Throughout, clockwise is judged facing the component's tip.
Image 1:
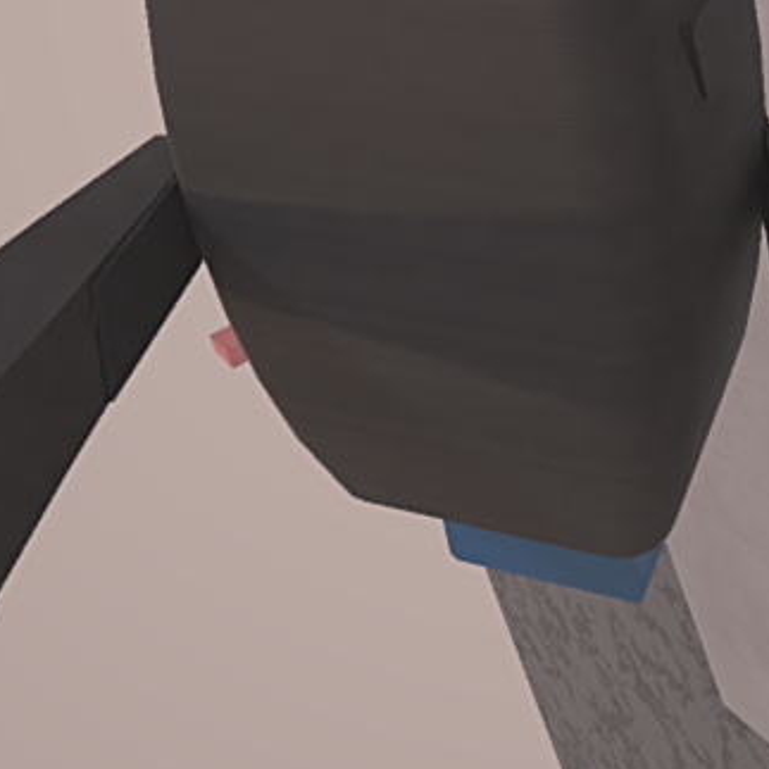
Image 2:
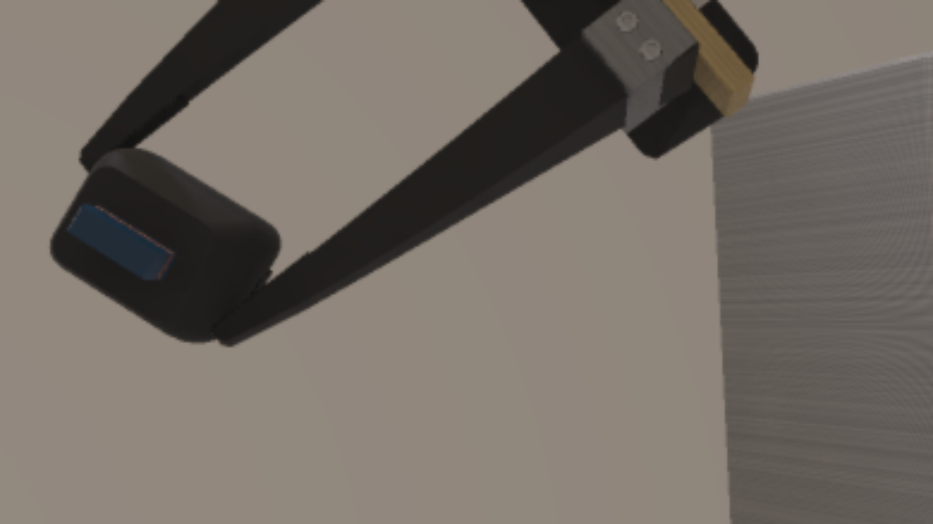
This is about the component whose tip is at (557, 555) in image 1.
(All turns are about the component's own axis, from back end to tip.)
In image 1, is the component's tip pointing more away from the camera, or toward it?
Away
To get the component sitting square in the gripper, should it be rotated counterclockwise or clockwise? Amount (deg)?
18.8° clockwise
